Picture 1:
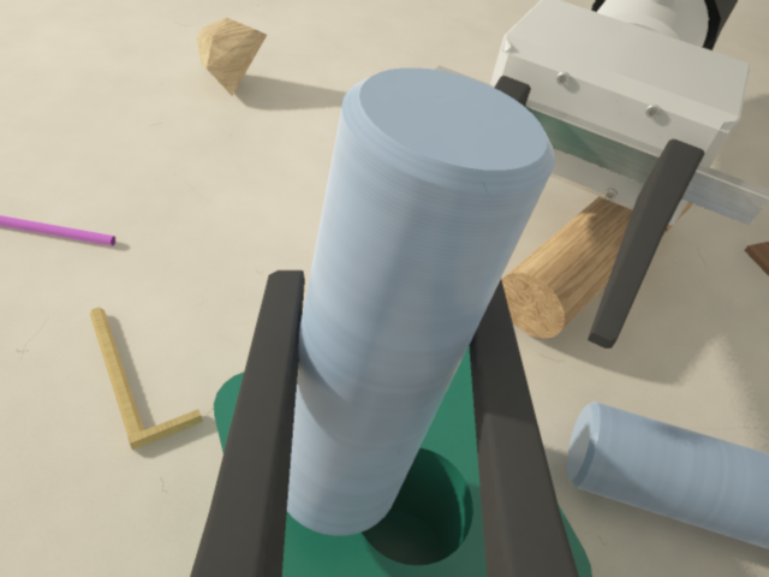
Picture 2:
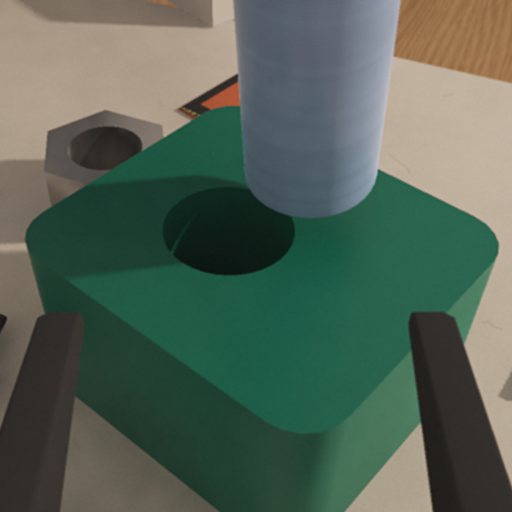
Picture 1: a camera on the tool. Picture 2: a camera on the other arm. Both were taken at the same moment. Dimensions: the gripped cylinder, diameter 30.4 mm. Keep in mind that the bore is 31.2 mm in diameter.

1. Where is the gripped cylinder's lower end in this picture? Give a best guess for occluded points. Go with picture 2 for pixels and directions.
[310, 174]
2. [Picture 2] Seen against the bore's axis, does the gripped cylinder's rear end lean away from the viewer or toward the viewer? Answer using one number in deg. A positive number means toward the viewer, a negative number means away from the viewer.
8
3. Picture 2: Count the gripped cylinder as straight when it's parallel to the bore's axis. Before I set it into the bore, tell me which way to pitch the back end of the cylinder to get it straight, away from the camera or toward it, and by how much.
Away from the camera by 8°
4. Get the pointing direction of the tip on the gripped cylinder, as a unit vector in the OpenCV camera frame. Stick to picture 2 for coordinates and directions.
[0.05, 0.54, 0.84]
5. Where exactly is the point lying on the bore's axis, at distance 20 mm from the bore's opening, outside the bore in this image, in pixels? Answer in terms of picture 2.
[229, 157]
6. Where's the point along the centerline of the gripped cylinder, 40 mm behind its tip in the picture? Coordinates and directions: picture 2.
[315, 21]
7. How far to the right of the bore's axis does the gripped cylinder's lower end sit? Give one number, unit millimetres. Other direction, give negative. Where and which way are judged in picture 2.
18
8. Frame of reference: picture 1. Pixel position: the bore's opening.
[413, 502]
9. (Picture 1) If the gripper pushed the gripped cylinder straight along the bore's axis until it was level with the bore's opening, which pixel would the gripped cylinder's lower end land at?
[334, 494]
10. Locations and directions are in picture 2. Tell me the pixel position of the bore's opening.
[228, 228]
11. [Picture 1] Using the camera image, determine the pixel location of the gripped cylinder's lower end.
[335, 478]
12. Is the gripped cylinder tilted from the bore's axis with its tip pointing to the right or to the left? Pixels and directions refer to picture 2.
Right
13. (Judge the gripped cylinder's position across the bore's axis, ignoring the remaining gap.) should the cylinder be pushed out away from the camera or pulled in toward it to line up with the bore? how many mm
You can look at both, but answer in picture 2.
pulled in toward the camera, 10 mm
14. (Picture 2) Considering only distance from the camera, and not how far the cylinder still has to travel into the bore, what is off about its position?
It is too far from the camera
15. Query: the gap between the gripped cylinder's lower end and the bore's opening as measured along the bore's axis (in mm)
10 mm
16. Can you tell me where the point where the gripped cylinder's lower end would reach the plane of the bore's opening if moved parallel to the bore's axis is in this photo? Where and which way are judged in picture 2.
[306, 206]
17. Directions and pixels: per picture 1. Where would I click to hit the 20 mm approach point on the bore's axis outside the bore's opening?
[424, 468]
